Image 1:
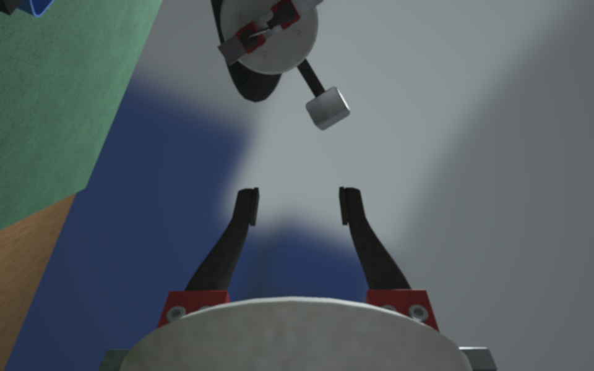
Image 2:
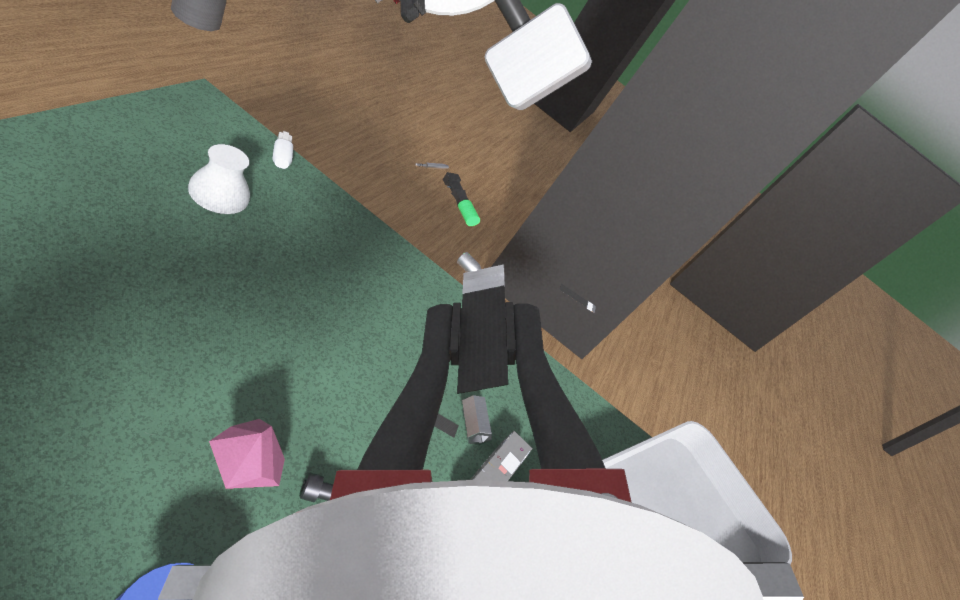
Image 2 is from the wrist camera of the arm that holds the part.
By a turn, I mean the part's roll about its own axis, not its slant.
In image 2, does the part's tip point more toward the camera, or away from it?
away
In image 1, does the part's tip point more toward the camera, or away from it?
toward
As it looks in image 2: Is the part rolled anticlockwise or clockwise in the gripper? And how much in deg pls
14° anticlockwise
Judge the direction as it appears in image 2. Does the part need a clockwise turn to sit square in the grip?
yes
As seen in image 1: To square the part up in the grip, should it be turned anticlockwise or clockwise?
anticlockwise
